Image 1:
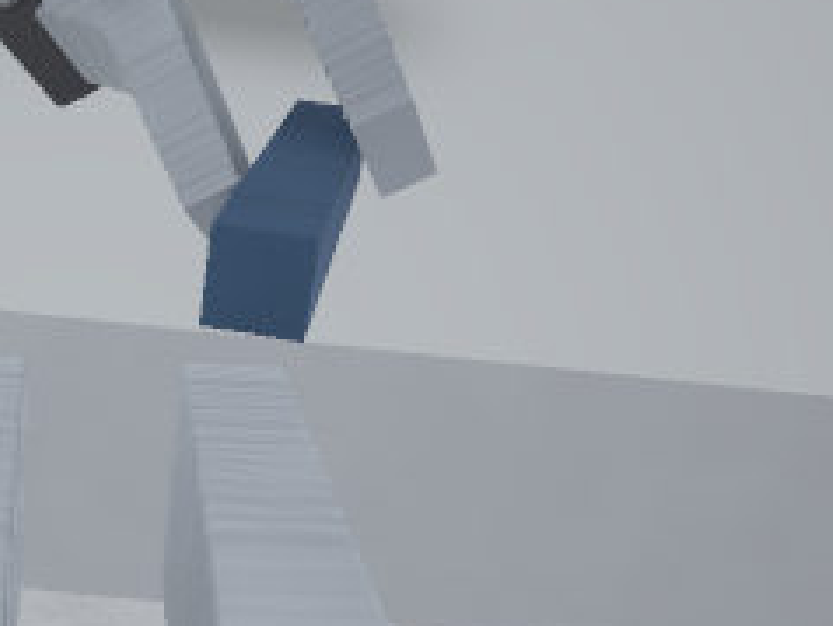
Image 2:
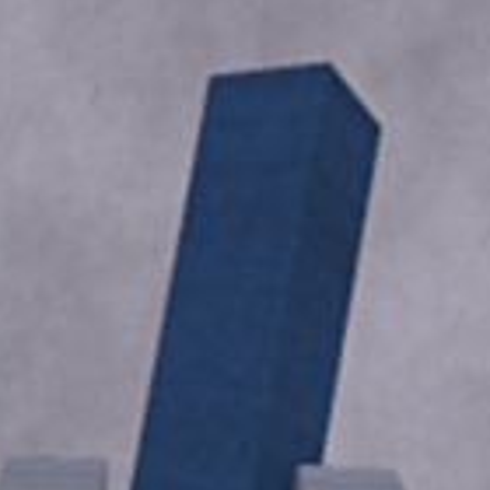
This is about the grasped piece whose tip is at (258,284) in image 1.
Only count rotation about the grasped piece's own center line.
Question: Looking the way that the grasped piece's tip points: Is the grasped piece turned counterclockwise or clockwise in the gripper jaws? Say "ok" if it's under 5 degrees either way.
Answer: Counterclockwise
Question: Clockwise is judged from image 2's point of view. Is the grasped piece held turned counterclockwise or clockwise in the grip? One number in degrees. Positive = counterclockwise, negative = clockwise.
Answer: 32
